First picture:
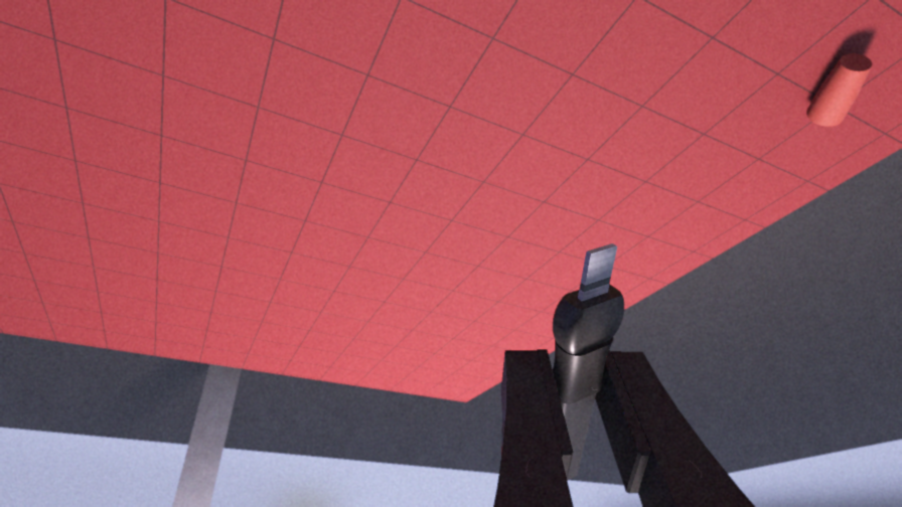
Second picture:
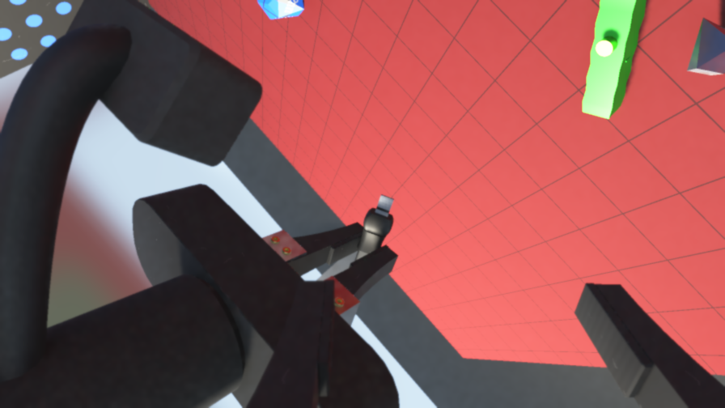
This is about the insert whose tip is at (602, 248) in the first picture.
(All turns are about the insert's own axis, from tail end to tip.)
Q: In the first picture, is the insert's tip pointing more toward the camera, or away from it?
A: toward
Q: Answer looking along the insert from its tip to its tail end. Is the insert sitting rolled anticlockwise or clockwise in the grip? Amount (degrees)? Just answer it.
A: anticlockwise, 29°
